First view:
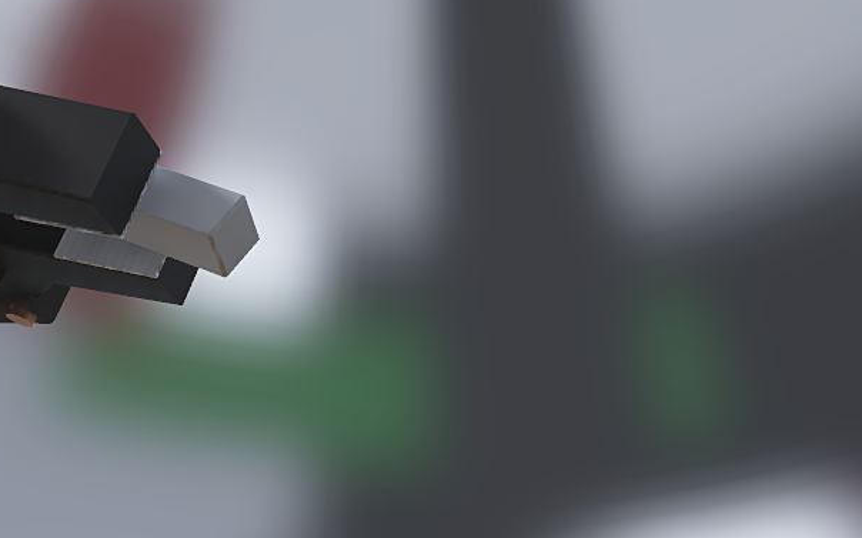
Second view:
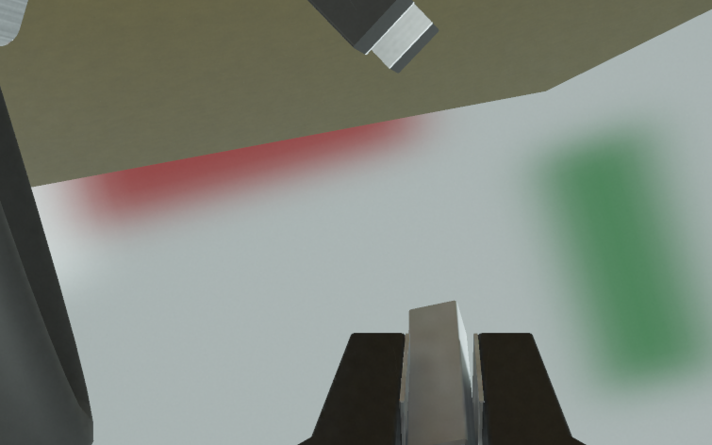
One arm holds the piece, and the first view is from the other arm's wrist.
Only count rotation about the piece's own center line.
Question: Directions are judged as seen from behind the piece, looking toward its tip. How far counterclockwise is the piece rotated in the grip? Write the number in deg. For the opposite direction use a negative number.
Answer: +13
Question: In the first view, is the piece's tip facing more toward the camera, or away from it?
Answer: Toward
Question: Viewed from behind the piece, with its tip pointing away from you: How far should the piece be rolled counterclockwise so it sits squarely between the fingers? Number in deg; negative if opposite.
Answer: -13
